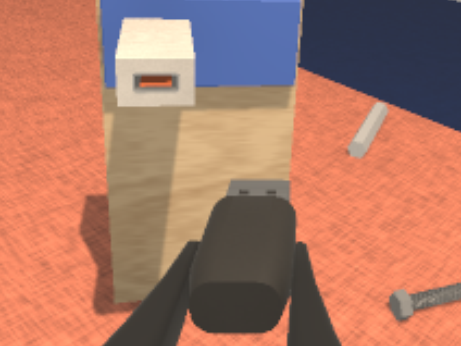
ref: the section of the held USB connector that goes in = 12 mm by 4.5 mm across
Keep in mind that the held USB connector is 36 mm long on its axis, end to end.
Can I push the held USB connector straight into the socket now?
Not yet. Tilt the held USB connector's rear end 14° to the right and 7° further from the camera, pivoting on its tip. Twist it 3° clockwise, as seen from its rear end. Move the held USB connector 21.9 mm to the left and 5.2 mm further from the camera. Then slide it straight in.
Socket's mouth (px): (156, 82)
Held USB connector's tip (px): (260, 189)
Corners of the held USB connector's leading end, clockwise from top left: (230, 178), (290, 179), (290, 199), (231, 198)
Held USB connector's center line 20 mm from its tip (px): (249, 243)
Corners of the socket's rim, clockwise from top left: (134, 75), (177, 74), (177, 90), (135, 90)
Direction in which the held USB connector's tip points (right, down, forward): [-0.02, -0.29, 0.96]
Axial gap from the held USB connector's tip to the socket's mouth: 75.6 mm
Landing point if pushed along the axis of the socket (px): (224, 60)
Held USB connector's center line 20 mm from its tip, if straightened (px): (278, 252)
